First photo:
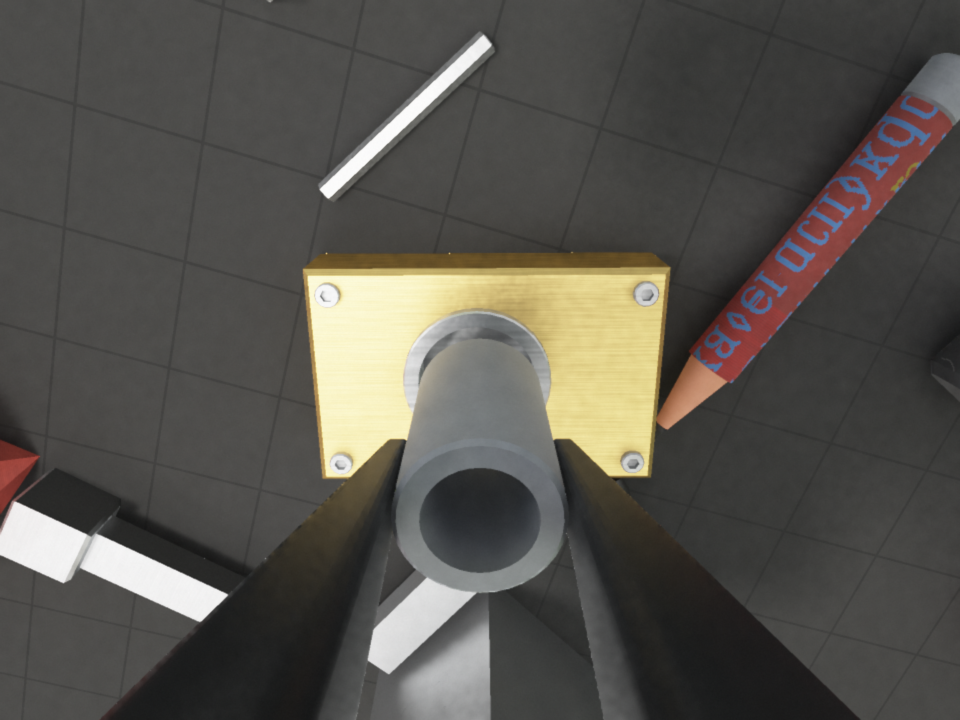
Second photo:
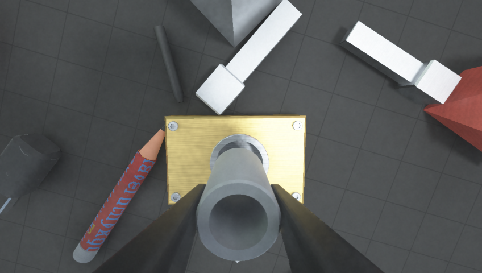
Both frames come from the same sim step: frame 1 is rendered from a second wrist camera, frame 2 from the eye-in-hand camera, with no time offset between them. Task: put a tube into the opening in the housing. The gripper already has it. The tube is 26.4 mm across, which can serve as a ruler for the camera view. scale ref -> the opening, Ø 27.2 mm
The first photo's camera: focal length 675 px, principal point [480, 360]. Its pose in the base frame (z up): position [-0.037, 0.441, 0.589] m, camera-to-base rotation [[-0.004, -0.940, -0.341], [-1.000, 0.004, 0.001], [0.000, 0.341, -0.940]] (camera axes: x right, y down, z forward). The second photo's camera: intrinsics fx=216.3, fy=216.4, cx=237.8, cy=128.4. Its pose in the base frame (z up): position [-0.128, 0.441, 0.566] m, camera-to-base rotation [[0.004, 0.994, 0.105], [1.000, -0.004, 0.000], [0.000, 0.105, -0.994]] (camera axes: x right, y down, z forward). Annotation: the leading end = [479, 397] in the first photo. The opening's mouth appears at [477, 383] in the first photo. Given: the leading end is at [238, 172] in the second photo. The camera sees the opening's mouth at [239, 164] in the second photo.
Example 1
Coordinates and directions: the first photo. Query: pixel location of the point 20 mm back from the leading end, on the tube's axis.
[479, 438]
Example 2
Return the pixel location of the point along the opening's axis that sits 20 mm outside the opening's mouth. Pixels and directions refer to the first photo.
[476, 420]
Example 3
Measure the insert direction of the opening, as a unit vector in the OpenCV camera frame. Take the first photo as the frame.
[0.00, -0.34, 0.94]
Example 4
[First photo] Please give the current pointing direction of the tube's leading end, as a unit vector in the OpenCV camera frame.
[0.00, -0.33, 0.94]
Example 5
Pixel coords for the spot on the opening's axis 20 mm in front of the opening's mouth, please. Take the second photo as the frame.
[239, 175]
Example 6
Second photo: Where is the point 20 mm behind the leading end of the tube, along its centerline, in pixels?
[238, 187]
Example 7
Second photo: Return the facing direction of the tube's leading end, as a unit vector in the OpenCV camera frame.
[0.00, -0.11, 0.99]
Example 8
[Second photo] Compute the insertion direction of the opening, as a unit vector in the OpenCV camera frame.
[0.00, -0.11, 0.99]
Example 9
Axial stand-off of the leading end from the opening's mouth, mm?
12 mm
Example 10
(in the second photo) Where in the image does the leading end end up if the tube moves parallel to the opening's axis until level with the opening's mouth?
[238, 166]
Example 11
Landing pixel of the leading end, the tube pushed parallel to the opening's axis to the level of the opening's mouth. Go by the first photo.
[479, 377]
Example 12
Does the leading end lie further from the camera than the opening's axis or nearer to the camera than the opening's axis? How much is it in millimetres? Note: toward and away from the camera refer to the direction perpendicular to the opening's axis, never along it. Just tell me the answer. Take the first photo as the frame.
1 mm nearer
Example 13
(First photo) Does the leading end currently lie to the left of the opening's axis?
No
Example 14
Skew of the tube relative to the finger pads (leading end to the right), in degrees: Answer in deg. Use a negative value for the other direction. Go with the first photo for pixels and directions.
0
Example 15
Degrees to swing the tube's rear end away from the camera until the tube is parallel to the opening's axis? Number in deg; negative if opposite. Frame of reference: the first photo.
1
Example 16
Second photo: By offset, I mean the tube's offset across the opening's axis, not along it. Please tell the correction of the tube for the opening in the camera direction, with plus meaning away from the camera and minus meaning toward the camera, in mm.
-1 mm
